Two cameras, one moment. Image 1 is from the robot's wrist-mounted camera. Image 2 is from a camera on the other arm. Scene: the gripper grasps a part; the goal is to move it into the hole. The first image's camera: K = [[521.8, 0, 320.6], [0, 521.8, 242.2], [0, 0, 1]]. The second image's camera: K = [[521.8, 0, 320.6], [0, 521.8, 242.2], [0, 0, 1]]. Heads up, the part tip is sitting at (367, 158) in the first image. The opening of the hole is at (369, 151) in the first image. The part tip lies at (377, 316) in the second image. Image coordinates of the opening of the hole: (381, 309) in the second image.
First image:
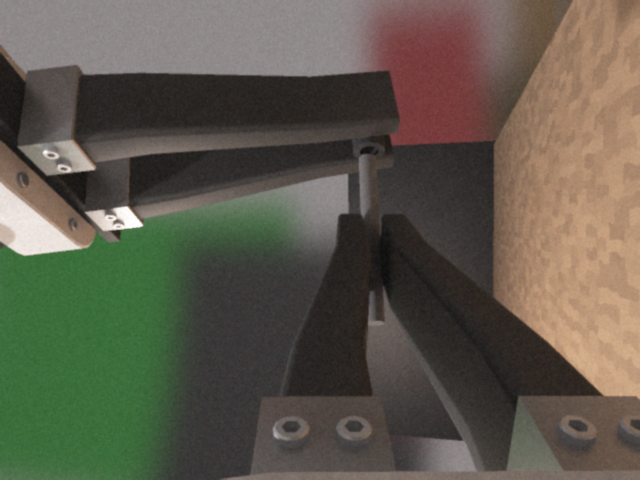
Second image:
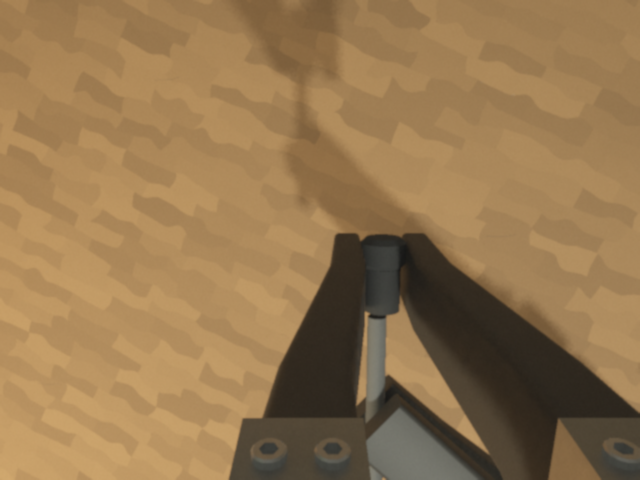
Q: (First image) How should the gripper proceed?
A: Move the part 0.7 mm right and 1.5 mm toward the camera. Then guide it straight in.
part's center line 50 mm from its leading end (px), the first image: (373, 291)
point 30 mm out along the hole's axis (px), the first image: (372, 227)
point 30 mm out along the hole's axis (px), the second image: (379, 395)
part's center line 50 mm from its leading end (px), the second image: (374, 455)
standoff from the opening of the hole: 2.0 mm
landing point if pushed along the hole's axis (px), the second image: (377, 310)
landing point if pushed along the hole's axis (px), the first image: (367, 153)
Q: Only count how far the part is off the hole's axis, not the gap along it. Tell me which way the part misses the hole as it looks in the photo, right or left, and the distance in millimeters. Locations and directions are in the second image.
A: Left, 1.4 millimeters
